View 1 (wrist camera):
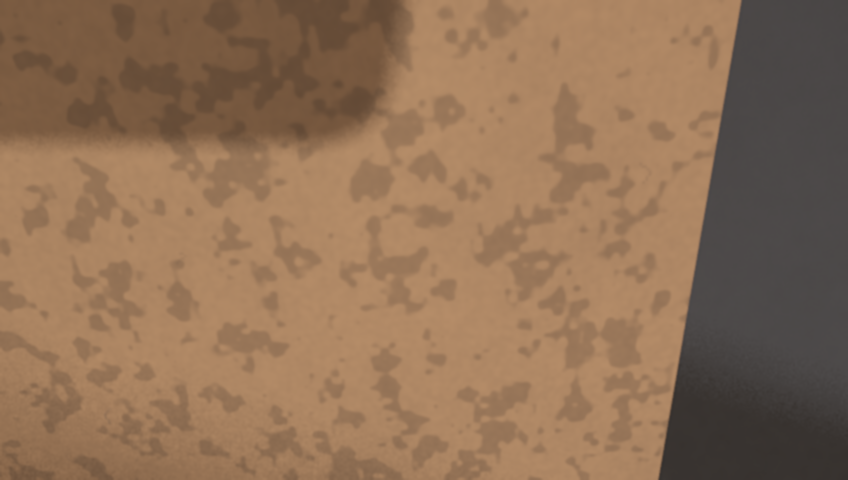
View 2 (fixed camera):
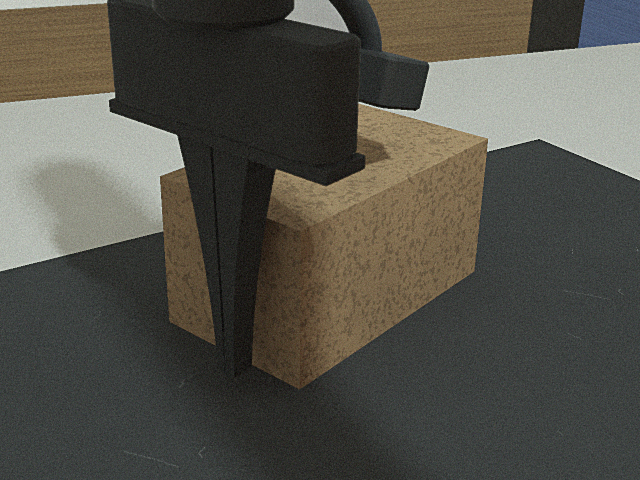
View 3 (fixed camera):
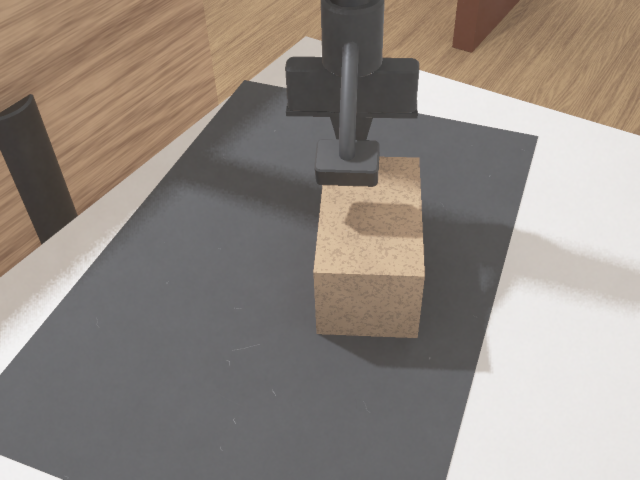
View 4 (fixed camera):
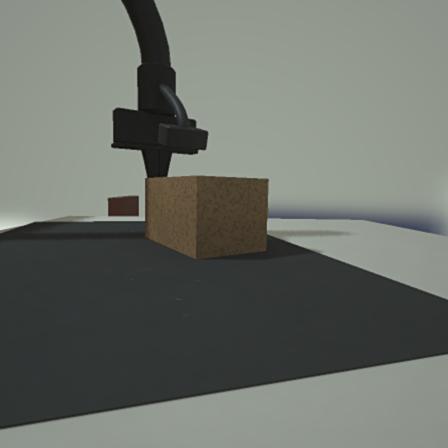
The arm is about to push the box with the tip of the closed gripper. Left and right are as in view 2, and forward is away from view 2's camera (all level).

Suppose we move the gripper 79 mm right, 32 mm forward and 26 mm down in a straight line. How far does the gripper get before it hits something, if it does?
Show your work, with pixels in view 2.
Path of the gripper's tip: (235, 370) to (397, 379)
Height above the table: 9 mm to -17 mm
After 12 mm, a finger hits the box at (269, 218).
Answer: About 12 mm
